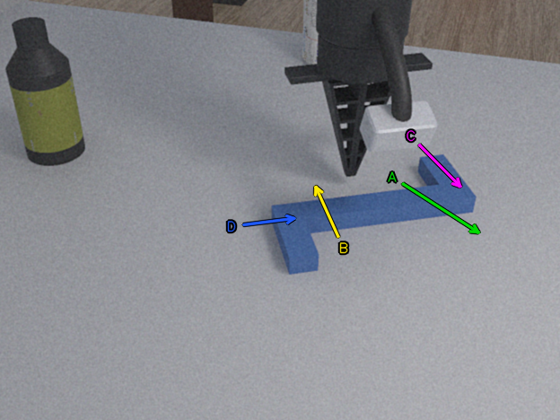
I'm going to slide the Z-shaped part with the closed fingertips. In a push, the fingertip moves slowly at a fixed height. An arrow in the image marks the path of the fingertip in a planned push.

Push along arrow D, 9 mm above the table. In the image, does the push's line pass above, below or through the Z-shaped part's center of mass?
Through it

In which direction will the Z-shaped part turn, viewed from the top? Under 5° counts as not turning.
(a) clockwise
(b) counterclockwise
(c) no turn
c
